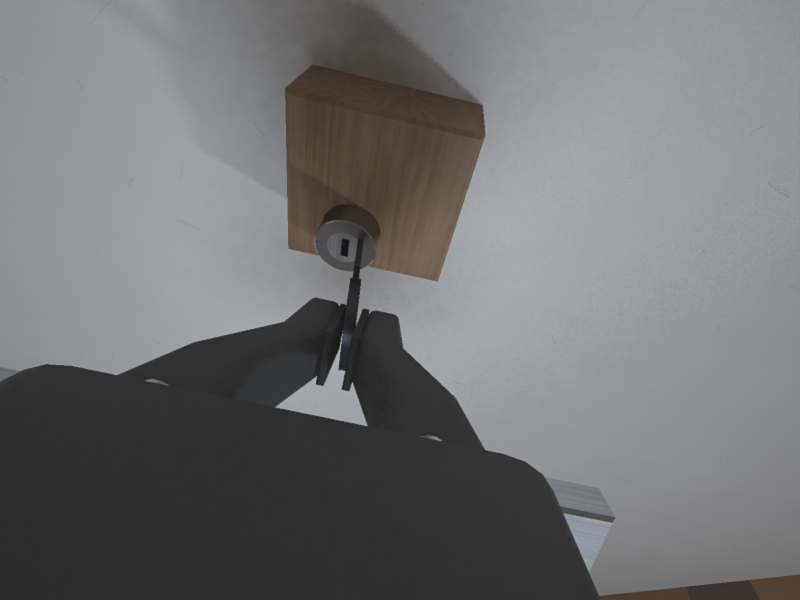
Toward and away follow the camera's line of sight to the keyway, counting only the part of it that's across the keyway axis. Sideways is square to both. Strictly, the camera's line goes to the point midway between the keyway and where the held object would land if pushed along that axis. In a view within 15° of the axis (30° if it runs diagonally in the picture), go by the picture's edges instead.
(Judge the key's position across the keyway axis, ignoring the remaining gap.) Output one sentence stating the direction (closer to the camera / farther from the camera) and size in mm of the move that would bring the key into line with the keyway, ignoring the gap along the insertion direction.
Move it 6 mm farther from the camera.
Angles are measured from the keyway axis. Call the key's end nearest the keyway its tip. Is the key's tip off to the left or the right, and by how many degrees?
The left, 7°
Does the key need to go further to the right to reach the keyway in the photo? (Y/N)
N
